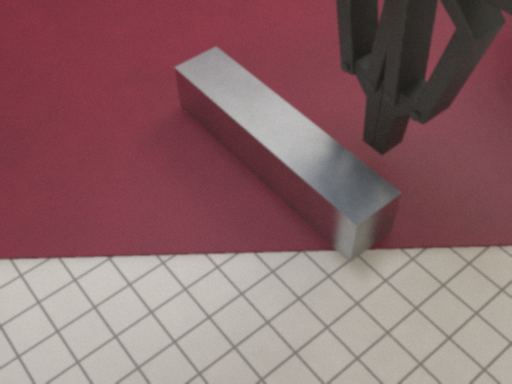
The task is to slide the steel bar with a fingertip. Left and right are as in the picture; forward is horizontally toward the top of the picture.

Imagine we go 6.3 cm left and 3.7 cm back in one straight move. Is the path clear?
No
